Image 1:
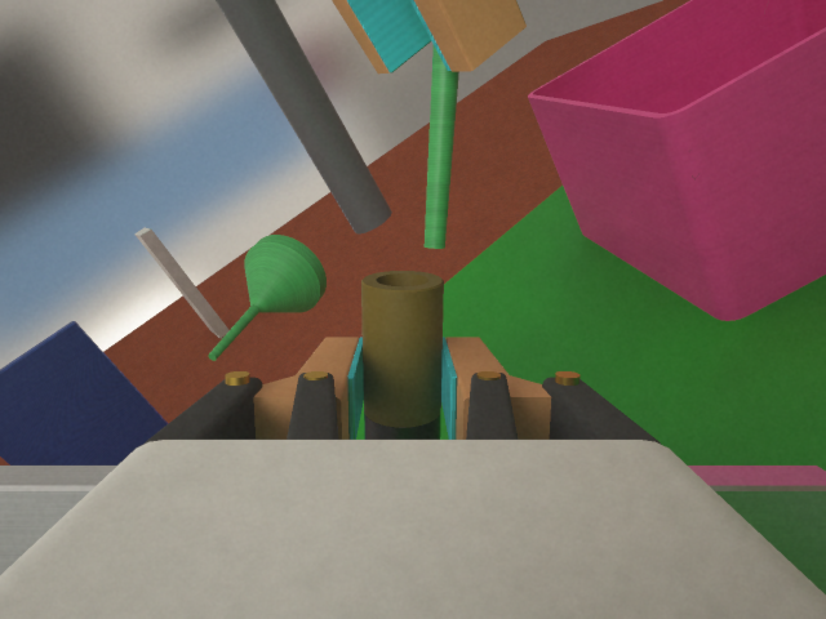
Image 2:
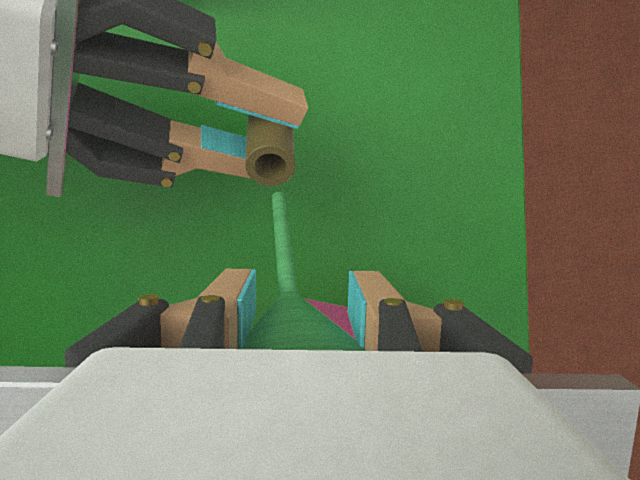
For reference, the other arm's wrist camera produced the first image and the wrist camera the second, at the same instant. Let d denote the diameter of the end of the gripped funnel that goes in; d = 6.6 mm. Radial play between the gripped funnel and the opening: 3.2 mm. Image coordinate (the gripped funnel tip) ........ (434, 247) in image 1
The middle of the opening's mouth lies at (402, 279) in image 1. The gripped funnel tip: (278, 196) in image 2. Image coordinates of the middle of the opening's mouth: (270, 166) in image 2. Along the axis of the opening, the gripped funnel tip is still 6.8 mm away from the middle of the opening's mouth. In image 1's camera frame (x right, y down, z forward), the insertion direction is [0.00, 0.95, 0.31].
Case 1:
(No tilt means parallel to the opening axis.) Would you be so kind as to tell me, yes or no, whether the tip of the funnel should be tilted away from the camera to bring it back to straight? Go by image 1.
Yes
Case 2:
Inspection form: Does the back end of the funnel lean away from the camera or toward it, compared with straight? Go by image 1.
The back end leans 5° away from the camera.
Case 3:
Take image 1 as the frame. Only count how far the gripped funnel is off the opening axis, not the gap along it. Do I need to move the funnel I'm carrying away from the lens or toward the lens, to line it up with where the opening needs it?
I need to move it toward the lens.
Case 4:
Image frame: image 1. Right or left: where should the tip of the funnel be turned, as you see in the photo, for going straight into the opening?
right
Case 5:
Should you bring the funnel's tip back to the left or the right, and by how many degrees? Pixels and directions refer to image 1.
The right, 3°
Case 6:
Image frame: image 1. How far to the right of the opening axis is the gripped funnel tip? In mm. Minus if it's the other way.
7.9
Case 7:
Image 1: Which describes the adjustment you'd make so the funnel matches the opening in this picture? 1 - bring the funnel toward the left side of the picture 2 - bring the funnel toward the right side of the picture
1
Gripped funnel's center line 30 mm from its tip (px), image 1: (442, 122)
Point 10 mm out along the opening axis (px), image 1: (402, 239)
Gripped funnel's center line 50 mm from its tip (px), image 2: (289, 300)
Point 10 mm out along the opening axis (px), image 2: (270, 182)
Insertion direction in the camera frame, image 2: [-0.07, -0.73, 0.68]
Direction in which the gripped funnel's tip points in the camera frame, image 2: [-0.12, -0.77, 0.62]
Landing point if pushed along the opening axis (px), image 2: (277, 186)
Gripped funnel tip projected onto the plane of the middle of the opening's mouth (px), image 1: (434, 273)
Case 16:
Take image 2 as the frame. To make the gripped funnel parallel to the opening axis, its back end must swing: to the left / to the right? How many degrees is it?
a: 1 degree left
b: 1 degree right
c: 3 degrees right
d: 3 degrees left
d
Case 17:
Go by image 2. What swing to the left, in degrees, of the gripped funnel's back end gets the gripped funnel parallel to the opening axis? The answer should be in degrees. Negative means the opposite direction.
3
